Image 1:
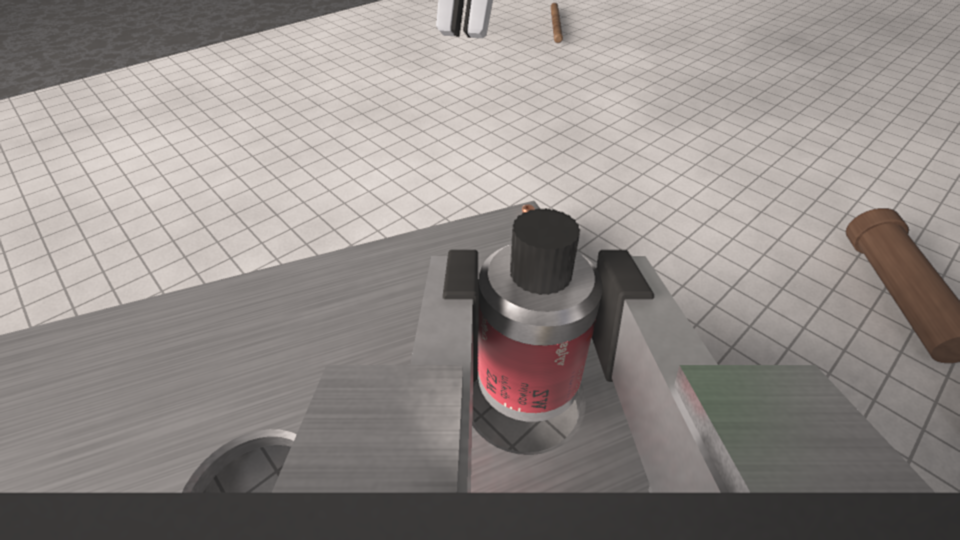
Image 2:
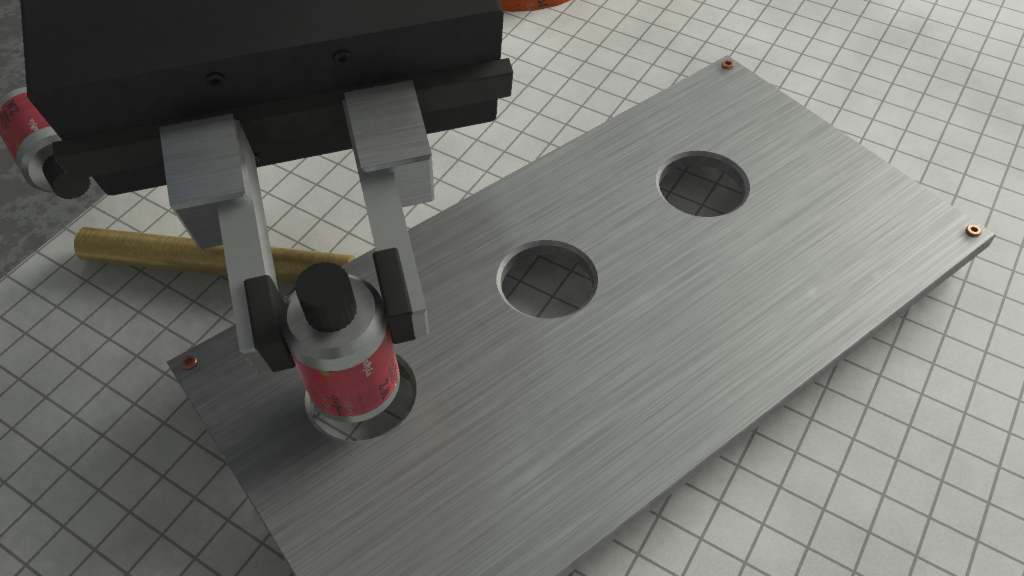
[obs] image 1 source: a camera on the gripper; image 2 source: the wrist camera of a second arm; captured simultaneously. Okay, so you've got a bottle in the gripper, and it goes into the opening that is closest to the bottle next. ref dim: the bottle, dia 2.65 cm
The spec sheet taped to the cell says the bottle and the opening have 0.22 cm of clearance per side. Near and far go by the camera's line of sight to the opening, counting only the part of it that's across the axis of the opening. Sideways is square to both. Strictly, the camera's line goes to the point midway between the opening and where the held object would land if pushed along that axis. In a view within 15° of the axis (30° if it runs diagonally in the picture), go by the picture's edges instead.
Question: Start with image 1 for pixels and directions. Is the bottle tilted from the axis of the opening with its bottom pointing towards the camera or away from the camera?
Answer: Towards
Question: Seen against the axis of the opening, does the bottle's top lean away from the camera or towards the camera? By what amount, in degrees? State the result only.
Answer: Away, 3°
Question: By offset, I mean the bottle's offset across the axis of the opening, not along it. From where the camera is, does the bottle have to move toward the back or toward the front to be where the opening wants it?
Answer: front
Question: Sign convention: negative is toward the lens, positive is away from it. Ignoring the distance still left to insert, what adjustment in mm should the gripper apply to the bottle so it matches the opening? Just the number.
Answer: -1.0
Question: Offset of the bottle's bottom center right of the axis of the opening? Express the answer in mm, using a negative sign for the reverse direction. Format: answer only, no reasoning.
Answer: 0.6
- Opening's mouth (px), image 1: (524, 395)
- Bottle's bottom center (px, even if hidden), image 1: (528, 380)
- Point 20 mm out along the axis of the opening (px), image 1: (529, 352)
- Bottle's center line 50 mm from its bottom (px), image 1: (545, 232)
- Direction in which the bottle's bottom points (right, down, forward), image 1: [0.00, 0.74, 0.67]
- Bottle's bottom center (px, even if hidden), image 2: (355, 384)
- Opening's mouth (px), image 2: (360, 392)
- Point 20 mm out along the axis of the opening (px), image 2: (349, 355)
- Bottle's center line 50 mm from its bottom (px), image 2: (323, 286)
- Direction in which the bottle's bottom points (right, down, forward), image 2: [0.01, 0.58, 0.82]
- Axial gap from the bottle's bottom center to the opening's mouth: 6.1 mm
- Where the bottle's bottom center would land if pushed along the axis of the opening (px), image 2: (358, 395)
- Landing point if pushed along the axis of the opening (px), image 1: (526, 392)
